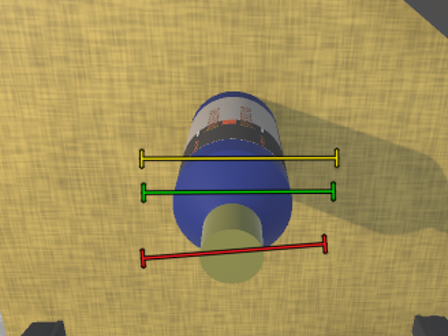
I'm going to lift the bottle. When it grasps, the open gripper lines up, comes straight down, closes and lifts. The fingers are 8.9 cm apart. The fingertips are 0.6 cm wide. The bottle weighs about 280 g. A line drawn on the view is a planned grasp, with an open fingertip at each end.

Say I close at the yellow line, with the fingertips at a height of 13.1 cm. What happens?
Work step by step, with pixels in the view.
Open fingertips: (141, 158) and (336, 157)
Way in: clear.
Between the pads: nothing. They close 1.4 cm to the side of it.
Answer: The fingers miss it, and close on air.
